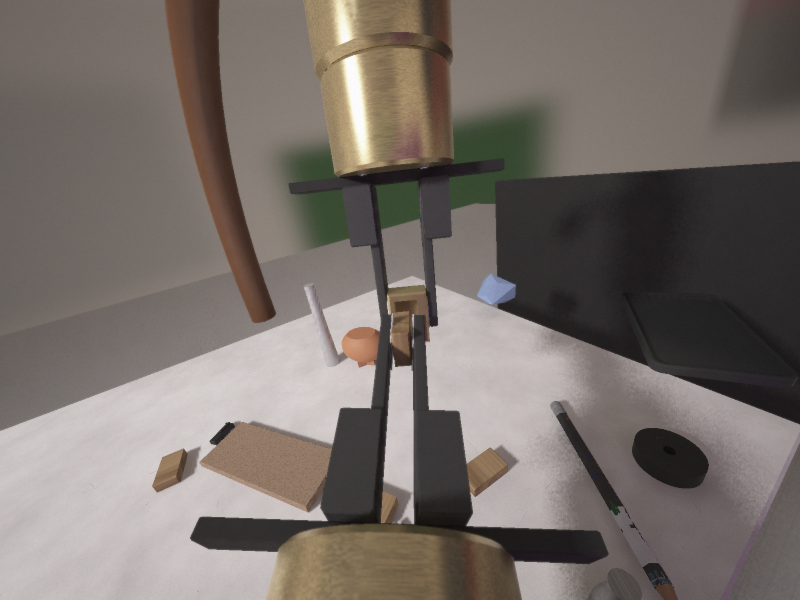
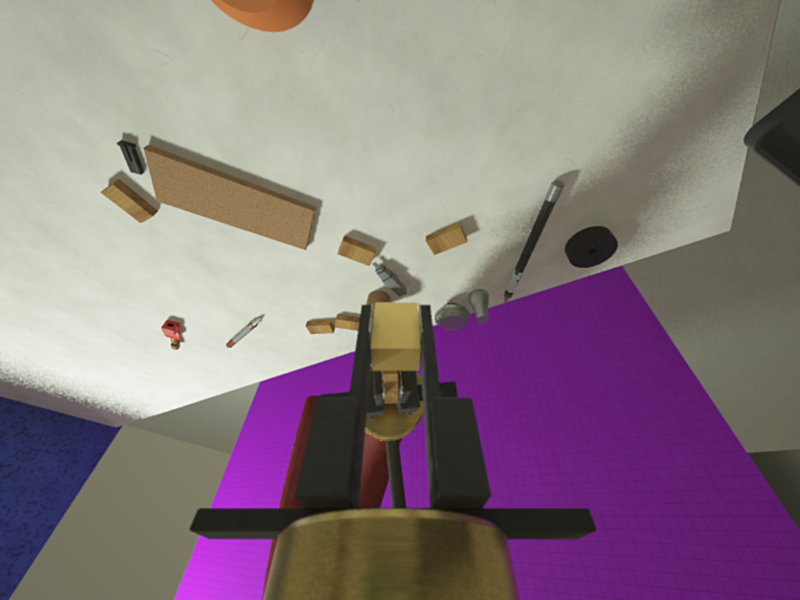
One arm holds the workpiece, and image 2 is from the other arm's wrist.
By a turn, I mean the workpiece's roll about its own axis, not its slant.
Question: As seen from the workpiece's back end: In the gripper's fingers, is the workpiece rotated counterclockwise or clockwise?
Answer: Counterclockwise
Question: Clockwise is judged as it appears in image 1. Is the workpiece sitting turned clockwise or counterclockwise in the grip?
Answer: Counterclockwise
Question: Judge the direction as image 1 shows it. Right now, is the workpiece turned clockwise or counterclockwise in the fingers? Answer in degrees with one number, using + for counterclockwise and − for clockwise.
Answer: 7
